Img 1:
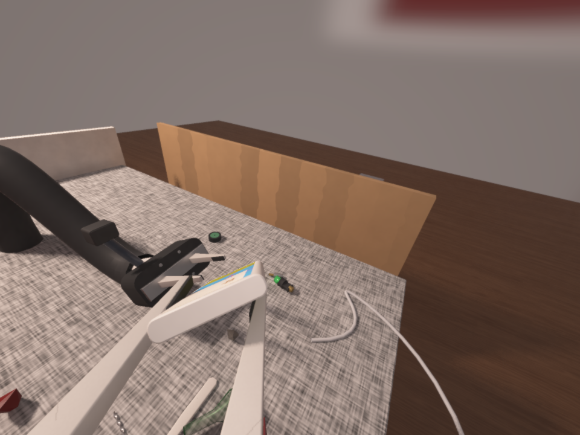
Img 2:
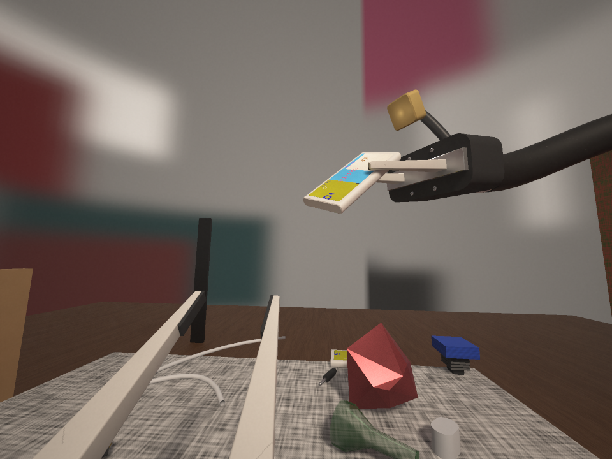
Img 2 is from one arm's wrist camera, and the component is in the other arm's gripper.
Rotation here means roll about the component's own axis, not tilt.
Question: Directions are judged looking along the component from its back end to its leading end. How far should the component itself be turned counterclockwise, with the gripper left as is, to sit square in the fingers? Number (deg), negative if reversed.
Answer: -26.2

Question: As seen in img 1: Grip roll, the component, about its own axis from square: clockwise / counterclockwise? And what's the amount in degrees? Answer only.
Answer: Counterclockwise, 26.2 degrees

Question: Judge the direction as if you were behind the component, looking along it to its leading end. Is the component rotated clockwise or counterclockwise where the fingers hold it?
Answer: Counterclockwise

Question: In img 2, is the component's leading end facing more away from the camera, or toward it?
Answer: Toward

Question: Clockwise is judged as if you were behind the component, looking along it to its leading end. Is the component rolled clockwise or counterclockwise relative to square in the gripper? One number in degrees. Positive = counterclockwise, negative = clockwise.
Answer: 26.2
